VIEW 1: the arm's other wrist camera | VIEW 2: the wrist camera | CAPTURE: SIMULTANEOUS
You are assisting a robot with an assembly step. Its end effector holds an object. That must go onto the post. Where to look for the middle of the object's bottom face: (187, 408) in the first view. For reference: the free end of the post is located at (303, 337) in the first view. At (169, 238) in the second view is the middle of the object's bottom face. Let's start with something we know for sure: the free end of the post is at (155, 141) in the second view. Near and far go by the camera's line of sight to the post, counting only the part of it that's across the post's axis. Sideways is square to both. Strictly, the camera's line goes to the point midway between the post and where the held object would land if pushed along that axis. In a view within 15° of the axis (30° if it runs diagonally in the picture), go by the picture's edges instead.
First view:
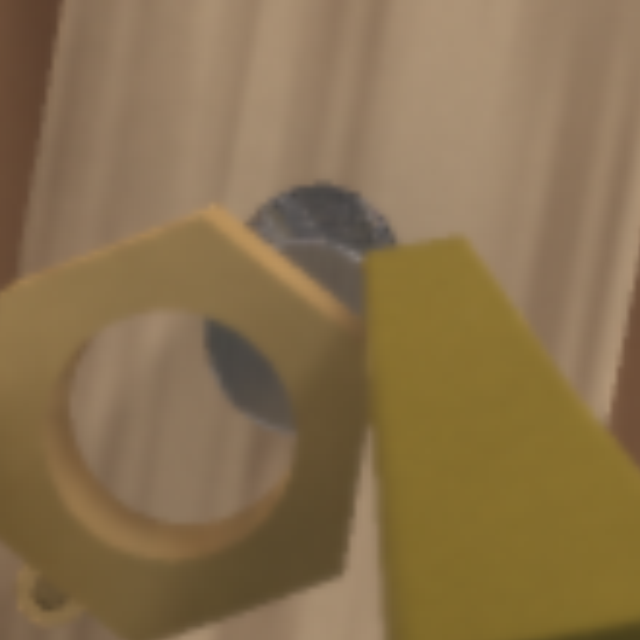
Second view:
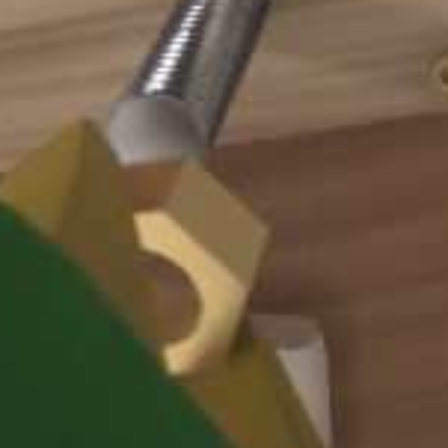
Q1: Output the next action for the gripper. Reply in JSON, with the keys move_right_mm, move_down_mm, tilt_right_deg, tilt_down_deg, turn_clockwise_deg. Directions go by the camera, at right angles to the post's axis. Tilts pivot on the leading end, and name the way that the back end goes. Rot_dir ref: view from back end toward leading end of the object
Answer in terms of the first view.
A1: {"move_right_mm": 4.9, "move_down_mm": -1.8, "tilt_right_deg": 1, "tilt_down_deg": 2, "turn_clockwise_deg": 0}
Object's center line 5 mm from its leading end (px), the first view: (176, 424)
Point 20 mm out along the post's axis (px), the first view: (289, 407)
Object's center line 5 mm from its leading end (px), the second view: (152, 273)
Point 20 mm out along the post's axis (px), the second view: (90, 265)
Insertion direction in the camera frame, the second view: [0.24, -0.44, 0.87]
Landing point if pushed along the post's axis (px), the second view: (196, 179)
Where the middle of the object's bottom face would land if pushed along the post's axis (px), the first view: (201, 374)
